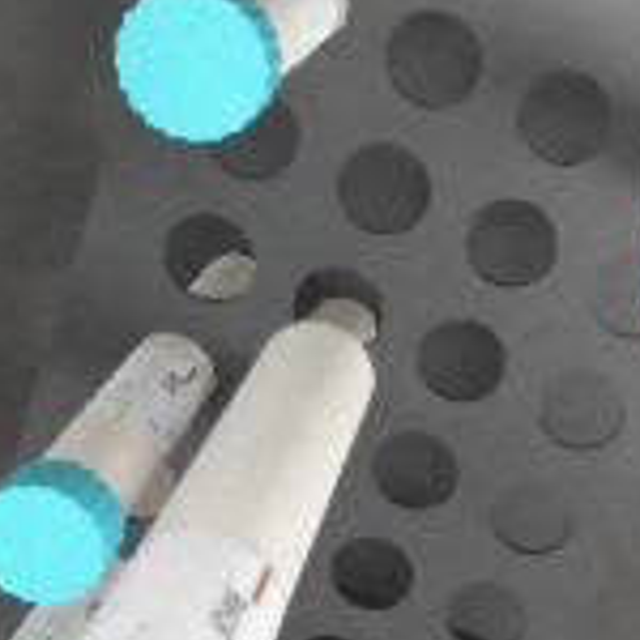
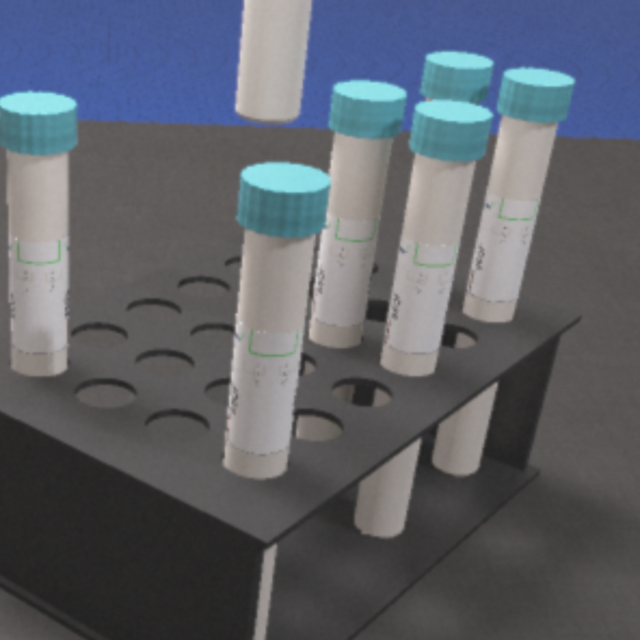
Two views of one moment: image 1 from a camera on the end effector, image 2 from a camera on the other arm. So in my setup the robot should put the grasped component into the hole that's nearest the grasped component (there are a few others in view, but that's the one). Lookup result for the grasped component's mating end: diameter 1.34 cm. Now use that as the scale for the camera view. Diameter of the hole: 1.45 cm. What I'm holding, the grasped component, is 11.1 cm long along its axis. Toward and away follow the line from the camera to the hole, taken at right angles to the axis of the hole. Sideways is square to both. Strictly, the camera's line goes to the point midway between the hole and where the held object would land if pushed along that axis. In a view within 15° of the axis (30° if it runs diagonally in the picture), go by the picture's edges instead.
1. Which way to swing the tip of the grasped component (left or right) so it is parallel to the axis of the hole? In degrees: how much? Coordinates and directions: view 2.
0°
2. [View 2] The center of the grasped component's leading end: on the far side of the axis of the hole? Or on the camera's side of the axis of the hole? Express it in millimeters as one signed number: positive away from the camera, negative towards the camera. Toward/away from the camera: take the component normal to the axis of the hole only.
+7.2
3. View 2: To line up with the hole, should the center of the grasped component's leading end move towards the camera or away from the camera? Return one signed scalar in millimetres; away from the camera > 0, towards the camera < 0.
-7.2
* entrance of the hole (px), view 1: [384, 189]
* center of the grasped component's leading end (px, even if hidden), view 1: [317, 372]
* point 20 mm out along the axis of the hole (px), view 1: [365, 222]
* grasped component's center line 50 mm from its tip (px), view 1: [217, 570]
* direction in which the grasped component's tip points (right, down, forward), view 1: [0.00, -0.41, 0.91]
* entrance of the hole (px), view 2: [235, 392]
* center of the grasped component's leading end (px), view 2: [267, 115]
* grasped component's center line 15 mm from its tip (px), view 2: [274, 41]
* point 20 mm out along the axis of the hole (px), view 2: [242, 313]
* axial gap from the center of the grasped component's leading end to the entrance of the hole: 62.0 mm
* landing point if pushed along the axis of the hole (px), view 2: [241, 378]
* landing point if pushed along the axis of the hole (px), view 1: [387, 235]
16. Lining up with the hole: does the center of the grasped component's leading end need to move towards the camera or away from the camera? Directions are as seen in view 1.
towards
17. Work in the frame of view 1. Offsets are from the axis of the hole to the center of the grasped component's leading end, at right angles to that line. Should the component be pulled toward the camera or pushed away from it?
pulled
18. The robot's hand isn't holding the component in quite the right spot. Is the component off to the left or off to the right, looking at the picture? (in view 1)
It's off to the right.
